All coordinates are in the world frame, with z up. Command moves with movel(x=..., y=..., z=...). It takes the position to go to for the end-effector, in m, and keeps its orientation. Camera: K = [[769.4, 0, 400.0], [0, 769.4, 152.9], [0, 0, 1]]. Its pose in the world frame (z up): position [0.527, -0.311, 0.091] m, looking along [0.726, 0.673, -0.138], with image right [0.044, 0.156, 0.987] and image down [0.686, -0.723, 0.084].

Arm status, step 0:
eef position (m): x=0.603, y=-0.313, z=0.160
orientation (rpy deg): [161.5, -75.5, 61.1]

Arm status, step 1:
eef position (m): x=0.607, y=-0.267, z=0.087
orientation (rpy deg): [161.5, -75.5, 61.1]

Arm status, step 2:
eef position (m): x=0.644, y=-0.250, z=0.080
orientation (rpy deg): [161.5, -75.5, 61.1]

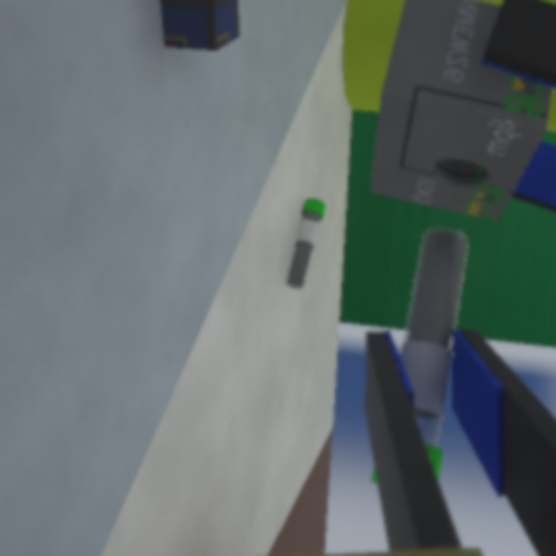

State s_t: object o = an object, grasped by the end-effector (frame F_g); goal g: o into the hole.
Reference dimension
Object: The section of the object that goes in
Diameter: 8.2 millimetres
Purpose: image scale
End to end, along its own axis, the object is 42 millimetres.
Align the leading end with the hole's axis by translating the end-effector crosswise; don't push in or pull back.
movel(x=0.643, y=-0.250, z=0.081)

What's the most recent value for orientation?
[161.5, -75.5, 61.1]

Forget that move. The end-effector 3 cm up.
movel(x=0.644, y=-0.250, z=0.110)
